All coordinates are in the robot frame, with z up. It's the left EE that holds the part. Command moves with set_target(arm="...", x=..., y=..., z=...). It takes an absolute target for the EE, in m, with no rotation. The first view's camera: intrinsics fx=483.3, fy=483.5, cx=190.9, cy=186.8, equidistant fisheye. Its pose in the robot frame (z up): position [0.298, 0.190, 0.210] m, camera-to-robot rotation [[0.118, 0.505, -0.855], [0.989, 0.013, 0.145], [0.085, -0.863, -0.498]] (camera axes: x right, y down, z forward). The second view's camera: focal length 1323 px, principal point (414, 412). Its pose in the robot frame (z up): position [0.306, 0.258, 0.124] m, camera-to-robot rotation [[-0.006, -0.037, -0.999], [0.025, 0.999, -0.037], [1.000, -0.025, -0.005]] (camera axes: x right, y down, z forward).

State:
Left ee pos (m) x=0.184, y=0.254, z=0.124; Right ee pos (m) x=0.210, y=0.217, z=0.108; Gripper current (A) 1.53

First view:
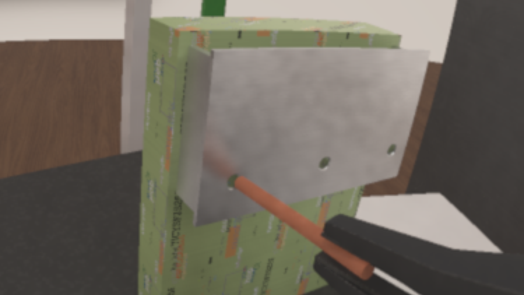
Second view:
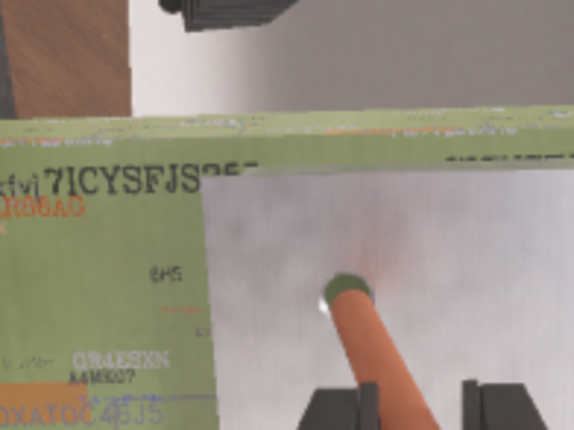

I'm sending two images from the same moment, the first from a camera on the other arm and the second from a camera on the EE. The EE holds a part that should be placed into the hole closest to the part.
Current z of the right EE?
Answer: 0.108
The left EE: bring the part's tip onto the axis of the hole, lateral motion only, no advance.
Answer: set_target(arm="left", x=0.184, y=0.253, z=0.123)
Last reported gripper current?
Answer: 1.53 A
